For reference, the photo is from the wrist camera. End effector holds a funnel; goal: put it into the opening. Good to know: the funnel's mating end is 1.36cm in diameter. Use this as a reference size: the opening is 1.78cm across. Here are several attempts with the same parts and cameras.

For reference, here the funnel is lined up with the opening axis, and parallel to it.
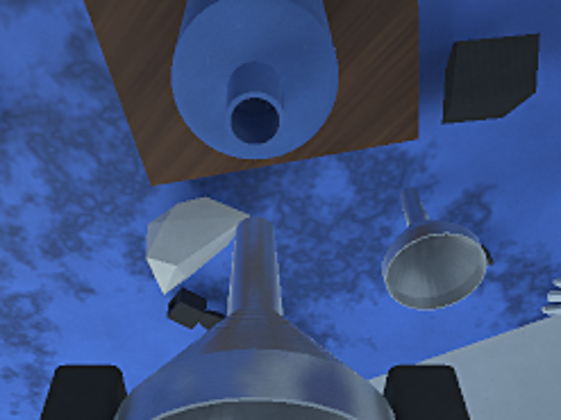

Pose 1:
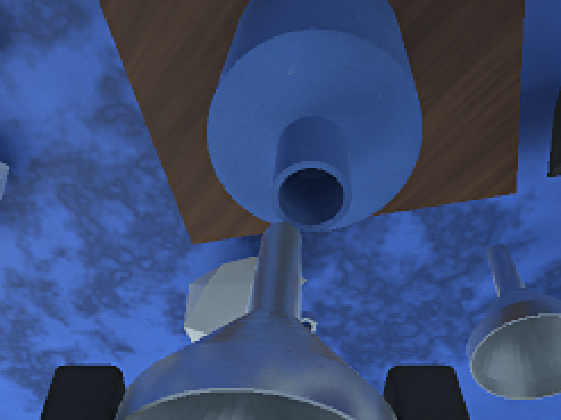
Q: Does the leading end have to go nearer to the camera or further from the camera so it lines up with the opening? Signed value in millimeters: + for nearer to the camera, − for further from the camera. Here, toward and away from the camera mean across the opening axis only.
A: 11.6
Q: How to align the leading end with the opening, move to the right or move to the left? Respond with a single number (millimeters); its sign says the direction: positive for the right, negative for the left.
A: 7.1
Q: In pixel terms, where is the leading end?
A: x=282, y=238

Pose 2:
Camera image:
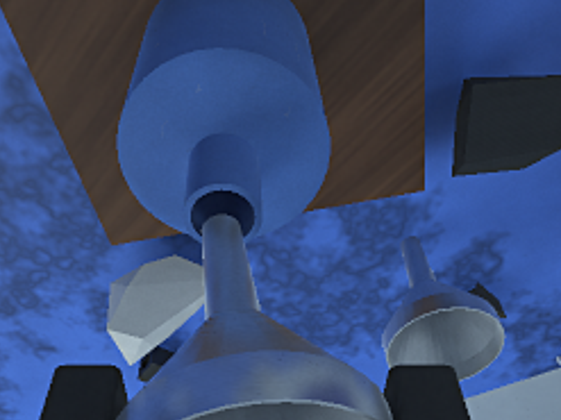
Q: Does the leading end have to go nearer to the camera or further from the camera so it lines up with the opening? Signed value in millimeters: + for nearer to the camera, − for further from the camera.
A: 3.2
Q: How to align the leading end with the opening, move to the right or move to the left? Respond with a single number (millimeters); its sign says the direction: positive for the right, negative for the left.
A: 0.4
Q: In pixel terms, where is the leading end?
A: x=221, y=230

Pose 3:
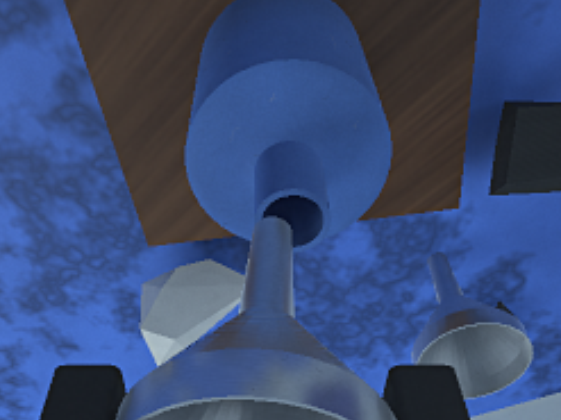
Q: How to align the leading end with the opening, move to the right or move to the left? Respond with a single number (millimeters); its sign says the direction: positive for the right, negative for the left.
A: 5.8
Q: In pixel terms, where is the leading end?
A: x=272, y=233

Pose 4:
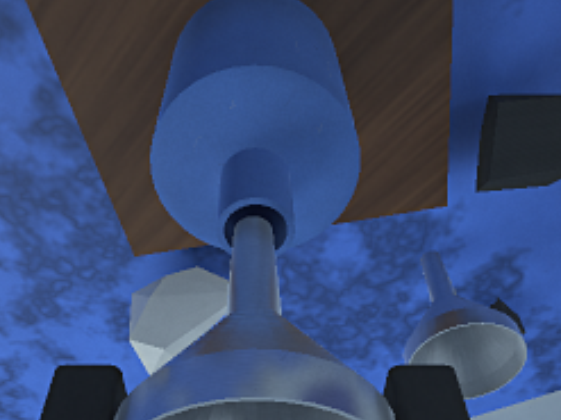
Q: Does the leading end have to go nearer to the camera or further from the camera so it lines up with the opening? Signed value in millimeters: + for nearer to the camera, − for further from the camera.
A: 0.3
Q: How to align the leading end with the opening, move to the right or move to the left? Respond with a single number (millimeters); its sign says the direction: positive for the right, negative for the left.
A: 0.7
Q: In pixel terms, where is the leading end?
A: x=253, y=232

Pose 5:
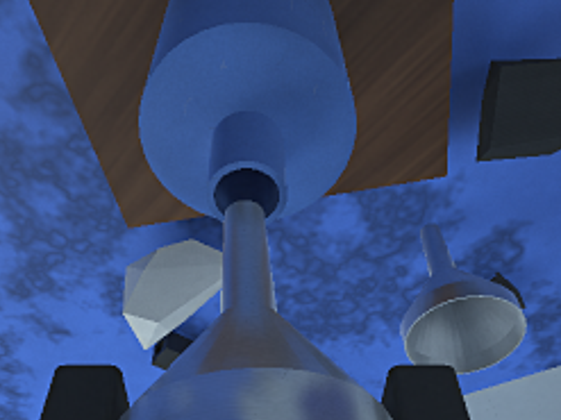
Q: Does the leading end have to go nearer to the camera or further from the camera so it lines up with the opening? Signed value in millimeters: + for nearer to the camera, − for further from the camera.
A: 4.4
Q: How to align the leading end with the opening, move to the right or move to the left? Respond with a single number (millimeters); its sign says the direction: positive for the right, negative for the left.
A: 0.5
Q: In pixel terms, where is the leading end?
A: x=244, y=216

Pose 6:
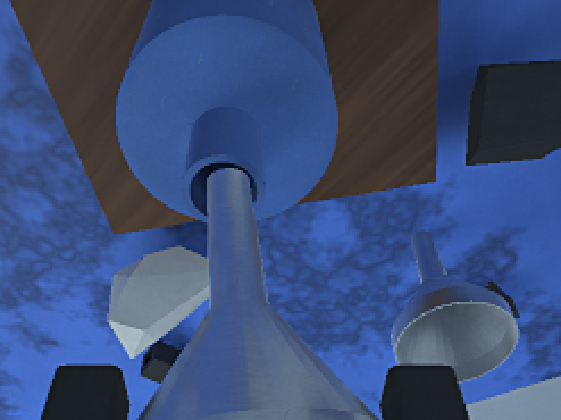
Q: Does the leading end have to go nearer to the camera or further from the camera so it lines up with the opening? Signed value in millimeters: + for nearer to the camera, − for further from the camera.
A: -4.2
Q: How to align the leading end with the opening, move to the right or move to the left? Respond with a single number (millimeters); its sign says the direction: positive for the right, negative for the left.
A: -1.0
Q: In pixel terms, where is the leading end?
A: x=227, y=182

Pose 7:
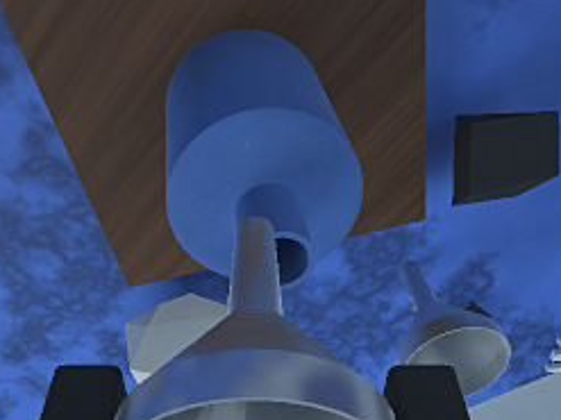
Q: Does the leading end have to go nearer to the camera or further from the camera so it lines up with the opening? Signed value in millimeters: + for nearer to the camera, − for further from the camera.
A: -13.8
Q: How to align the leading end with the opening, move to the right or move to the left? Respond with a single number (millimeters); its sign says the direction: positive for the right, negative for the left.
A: 5.1
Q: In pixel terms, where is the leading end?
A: x=254, y=232
